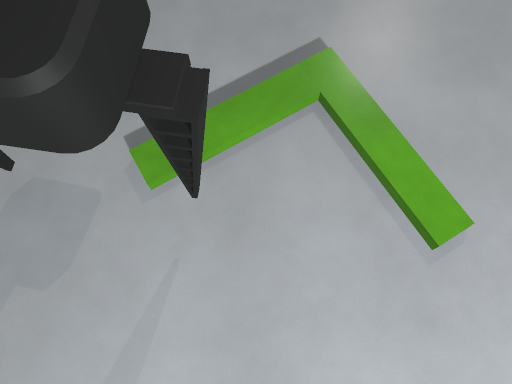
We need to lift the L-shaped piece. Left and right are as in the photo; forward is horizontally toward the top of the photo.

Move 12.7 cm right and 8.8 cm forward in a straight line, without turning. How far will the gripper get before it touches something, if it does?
All the way
